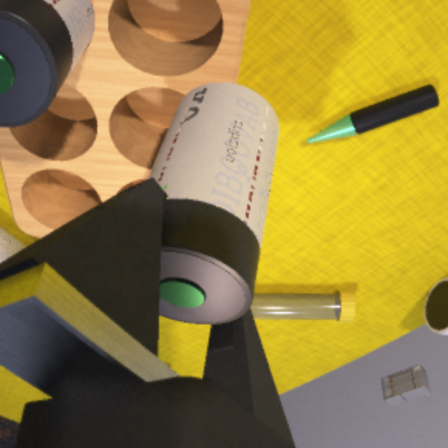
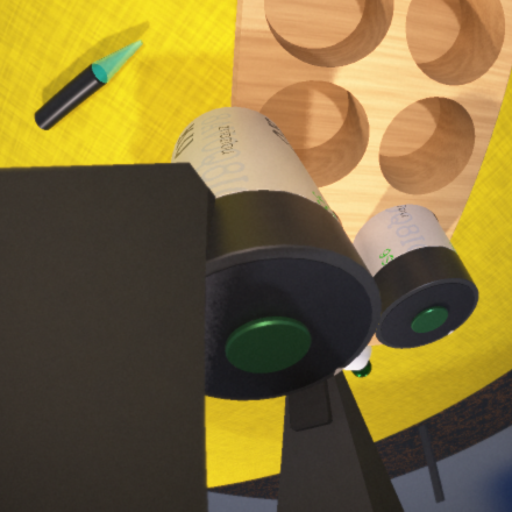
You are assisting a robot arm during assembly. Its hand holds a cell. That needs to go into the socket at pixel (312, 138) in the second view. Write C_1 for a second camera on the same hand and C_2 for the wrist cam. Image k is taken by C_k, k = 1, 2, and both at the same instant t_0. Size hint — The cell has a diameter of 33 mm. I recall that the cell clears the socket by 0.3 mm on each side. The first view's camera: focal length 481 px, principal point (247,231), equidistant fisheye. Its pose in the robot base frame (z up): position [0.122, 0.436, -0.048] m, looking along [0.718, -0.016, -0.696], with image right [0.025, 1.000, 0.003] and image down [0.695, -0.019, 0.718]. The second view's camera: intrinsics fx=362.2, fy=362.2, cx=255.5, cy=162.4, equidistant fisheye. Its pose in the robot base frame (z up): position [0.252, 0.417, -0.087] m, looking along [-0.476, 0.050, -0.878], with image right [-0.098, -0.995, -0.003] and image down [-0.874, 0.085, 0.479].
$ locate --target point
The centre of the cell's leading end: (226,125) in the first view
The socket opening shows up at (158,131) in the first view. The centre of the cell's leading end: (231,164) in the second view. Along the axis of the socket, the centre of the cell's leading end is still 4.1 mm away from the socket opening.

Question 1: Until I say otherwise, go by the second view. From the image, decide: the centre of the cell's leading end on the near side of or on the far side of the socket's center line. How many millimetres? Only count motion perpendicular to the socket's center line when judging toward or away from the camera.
far side, 4.0 mm
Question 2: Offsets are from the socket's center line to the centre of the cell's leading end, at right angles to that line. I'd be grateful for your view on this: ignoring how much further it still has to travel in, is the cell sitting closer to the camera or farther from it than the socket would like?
farther
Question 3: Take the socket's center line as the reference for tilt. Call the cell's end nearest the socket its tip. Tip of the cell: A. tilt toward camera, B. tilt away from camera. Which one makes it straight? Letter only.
A
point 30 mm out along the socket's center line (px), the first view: (143,191)
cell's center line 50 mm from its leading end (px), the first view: (191,252)
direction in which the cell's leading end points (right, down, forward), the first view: [0.14, -0.77, 0.63]
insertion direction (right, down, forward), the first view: [0.00, -0.72, 0.70]
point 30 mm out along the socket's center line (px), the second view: (330,198)
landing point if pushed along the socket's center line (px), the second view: (232,157)
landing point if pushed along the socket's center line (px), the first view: (227,118)
